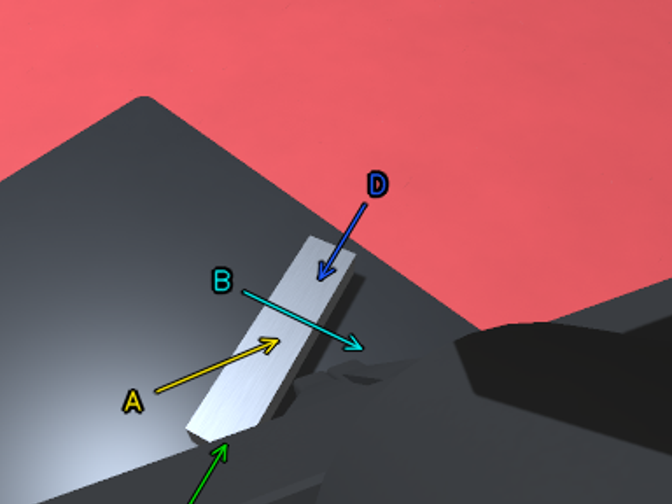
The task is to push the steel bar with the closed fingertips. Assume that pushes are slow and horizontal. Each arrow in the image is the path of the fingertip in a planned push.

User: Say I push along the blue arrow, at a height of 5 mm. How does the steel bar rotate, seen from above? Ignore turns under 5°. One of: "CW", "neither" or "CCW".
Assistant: neither
